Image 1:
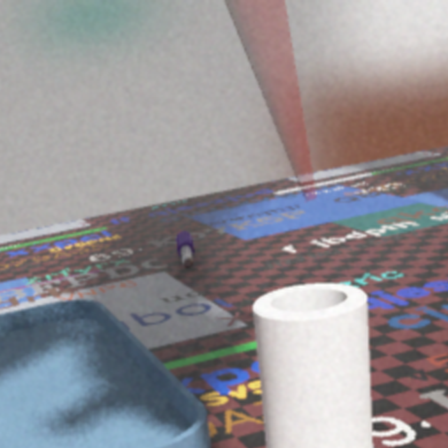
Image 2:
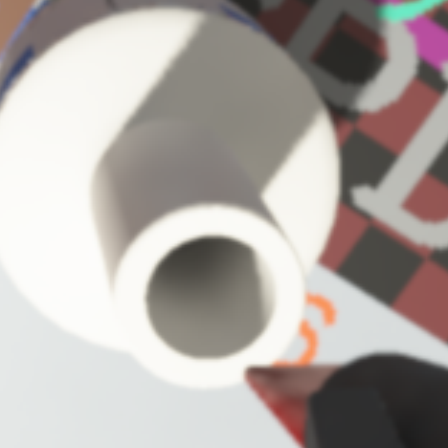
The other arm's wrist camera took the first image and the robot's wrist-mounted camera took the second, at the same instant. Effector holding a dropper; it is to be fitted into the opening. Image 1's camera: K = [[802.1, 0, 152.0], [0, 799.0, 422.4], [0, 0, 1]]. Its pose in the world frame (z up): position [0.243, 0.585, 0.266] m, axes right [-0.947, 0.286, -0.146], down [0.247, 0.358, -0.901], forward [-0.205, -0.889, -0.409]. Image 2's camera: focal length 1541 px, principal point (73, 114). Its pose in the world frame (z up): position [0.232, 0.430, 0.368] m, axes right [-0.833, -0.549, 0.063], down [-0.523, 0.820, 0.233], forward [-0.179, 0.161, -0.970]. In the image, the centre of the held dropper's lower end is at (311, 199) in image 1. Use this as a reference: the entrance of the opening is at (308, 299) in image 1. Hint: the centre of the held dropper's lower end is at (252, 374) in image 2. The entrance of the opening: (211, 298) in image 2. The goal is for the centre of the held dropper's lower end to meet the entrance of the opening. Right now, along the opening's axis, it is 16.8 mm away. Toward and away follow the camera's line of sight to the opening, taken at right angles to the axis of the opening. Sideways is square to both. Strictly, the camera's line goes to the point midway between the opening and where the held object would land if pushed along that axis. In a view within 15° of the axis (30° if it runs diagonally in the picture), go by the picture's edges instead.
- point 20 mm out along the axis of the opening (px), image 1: (300, 181)
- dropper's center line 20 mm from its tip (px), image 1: (277, 77)
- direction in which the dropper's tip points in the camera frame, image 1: [0.31, 0.94, 0.17]
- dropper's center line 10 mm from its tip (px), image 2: (282, 388)
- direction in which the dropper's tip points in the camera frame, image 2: [-0.13, 0.05, 0.99]
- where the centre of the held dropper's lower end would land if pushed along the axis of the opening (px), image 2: (223, 307)
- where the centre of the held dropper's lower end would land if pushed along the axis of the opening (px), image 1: (317, 297)
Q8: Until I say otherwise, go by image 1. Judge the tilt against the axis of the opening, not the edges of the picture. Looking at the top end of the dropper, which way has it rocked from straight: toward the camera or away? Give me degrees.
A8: Away from the camera, 12°
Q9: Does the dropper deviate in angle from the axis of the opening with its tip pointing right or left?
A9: right
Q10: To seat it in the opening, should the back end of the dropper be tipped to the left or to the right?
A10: right
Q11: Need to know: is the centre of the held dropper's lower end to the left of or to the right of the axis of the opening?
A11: right
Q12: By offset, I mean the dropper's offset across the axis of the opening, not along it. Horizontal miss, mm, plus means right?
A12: 1.5 mm
